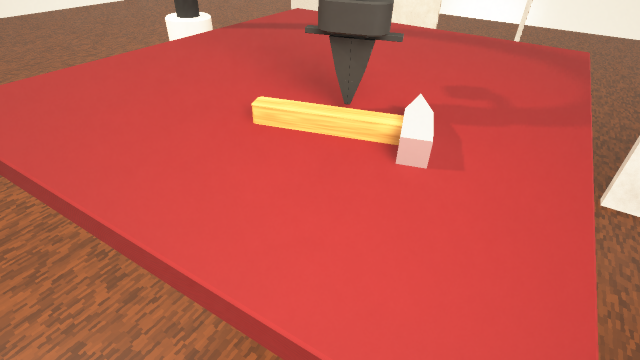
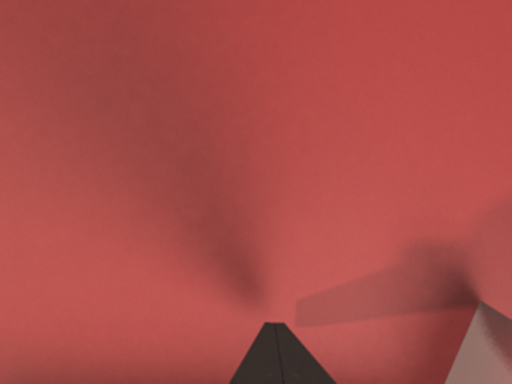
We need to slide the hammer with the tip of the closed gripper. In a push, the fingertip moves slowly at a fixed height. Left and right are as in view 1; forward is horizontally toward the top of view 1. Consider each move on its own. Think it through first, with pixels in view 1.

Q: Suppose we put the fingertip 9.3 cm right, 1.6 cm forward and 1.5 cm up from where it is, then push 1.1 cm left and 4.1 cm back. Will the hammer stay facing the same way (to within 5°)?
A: Center of mass: (407, 129)
Path: (425, 88) to (424, 101)
Looking along the push, its line passes 1.4 cm left of the center of mass.
The fingertip meets that side 74° from head-on, so it slides along it, and the force ends up near the center of mass.
Answer: Yes

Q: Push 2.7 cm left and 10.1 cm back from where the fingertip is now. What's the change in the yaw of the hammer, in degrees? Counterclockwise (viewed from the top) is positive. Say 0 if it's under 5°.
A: Center of mass: (407, 129)
Path: (348, 103) to (326, 145)
Looking along the push, its line passes 7.2 cm right of the center of mass.
Pushing on the right turns it counterclockwise.
Answer: 44

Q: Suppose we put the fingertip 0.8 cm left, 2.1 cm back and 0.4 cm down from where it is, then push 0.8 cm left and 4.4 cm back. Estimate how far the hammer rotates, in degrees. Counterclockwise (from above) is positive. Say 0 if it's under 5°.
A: Center of mass: (407, 129)
Path: (341, 113) to (336, 131)
Looking along the push, its line passes 7.1 cm right of the center of mass.
Pushing on the right turns it counterclockwise.
Answer: 23

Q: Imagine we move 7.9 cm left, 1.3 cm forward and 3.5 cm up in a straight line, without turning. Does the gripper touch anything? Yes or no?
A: Path of the gripper's tip: (348, 103) to (280, 68)
Height above the table: 1.0 cm to 4.5 cm
Nothing is in the way.
Answer: No

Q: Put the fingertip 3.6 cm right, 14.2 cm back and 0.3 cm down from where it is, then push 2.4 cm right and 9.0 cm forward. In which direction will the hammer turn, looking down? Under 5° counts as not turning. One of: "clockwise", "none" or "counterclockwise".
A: Center of mass: (407, 129)
Path: (400, 174) to (407, 126)
Looking along the push, its line passes 0.1 cm left of the center of mass.
That leaves almost no lever to turn it.
Answer: none

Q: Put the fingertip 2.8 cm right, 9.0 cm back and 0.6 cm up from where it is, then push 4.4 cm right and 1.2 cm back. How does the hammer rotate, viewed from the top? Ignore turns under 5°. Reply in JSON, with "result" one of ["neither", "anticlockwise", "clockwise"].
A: Center of mass: (407, 129)
Path: (383, 135) to (431, 142)
Looking along the push, its line passes 2.4 cm right of the center of mass.
Pushing on the right turns it counterclockwise.
Answer: {"result": "anticlockwise"}
